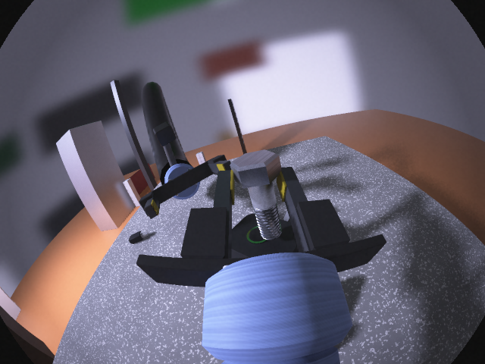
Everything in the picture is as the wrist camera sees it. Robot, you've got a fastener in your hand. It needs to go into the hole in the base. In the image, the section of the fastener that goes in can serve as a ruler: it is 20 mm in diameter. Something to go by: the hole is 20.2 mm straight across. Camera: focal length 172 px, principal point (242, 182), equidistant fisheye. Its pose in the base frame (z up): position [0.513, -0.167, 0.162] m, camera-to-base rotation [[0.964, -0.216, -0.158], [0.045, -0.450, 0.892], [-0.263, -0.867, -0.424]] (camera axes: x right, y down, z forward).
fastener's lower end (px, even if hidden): (271, 232)
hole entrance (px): (258, 234)
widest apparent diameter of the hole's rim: 21 px
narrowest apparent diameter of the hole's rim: 14 px
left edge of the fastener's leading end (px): (261, 235)
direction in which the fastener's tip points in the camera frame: [0.26, 0.87, 0.43]
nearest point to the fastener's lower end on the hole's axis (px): (257, 229)
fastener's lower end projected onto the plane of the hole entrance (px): (272, 237)
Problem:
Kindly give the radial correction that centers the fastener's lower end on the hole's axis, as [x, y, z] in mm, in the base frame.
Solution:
[-13.0, 8.4, 0.0]
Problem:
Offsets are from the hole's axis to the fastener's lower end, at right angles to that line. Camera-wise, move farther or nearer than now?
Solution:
Farther
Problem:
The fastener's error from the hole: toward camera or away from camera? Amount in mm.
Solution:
Toward camera, 10.0 mm.
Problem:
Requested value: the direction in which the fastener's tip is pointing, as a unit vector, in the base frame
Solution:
[-0.01, 0.00, -1.00]
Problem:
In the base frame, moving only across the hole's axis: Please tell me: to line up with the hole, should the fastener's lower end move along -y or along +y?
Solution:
+y
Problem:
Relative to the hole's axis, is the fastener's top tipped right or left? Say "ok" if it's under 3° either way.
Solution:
ok
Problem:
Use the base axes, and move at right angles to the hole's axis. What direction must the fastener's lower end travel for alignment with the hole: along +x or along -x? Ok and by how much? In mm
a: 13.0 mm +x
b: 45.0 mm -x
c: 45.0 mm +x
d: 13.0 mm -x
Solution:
d
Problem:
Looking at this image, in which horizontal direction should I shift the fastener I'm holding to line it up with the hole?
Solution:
To the left.
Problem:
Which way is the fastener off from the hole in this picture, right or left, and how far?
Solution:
Right, 11.8 mm
